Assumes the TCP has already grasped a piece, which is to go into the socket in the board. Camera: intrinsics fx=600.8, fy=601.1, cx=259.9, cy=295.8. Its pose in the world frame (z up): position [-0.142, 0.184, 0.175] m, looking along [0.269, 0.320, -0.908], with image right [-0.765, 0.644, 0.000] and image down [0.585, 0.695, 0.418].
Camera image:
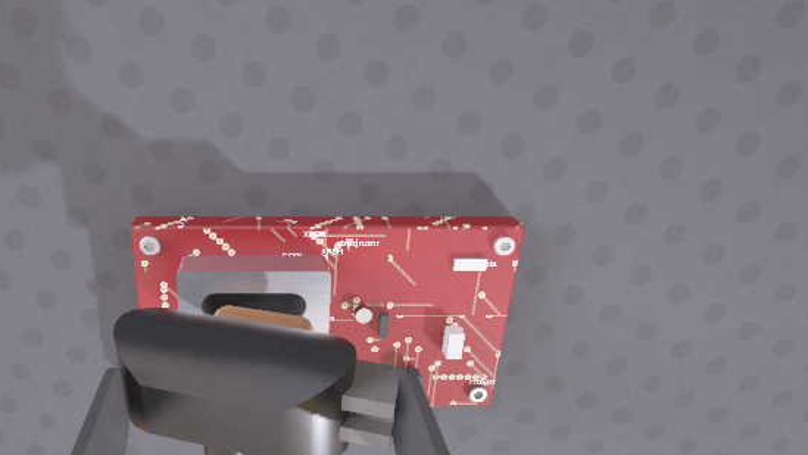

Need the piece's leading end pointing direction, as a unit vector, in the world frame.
[-0.30, 0.10, -0.95]

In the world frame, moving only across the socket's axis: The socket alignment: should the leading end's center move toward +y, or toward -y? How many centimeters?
0.38 cm -y

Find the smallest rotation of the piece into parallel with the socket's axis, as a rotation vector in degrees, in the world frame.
[-6, -18, 0]

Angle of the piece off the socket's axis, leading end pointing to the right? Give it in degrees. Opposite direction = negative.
17.1

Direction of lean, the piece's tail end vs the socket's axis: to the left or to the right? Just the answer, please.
Left

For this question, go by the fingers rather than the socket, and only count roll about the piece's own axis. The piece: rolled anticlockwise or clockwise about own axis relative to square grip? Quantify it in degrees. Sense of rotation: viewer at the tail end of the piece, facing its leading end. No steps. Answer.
1.1° anticlockwise

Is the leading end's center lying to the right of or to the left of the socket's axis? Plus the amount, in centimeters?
0.31 cm right

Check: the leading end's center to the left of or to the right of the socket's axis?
Right

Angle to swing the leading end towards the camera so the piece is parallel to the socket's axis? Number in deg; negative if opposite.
-7.3

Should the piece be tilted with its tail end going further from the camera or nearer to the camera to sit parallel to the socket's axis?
Nearer

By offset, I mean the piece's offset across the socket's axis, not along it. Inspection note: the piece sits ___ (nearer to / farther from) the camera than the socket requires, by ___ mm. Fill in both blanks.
Farther from, 2.3 mm

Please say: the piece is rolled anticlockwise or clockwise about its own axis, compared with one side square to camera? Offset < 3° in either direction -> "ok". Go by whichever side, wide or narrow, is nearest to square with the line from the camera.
Anticlockwise

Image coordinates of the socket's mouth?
(254, 306)

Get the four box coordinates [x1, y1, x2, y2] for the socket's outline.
[203, 294, 304, 318]

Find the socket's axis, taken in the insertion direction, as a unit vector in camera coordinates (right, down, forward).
[0.00, -0.42, 0.91]

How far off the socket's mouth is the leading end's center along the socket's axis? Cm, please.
0.42 cm

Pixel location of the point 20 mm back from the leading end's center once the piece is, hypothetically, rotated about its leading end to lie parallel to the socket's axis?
(265, 357)

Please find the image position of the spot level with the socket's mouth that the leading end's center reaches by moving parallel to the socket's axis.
(264, 314)

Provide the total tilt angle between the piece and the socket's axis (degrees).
18.5
